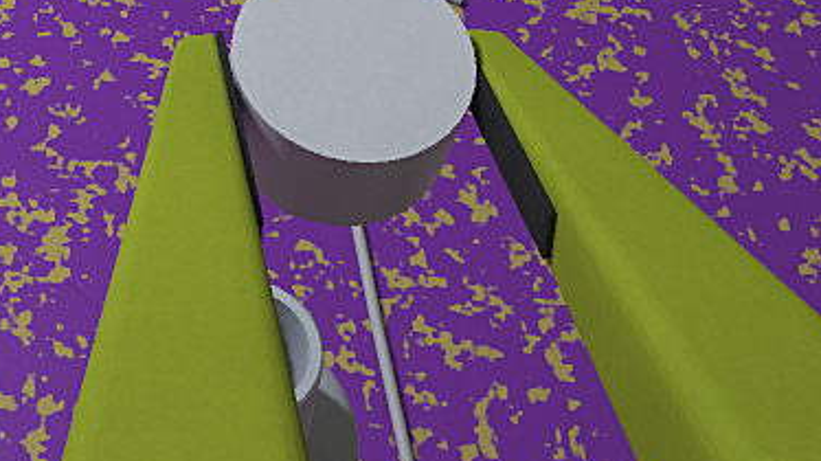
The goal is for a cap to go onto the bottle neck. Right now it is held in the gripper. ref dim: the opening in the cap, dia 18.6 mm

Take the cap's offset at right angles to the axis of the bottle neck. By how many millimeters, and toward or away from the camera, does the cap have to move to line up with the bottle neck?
9 mm toward the camera.

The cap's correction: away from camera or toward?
Toward the camera.

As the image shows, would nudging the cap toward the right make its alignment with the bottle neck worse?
Yes

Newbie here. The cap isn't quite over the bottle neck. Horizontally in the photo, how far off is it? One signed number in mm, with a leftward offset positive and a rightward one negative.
-5 mm

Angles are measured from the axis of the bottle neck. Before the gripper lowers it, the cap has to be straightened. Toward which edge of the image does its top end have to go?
Left

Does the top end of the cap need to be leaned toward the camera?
No

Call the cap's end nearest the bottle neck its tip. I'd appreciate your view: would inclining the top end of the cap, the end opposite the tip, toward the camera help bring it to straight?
No
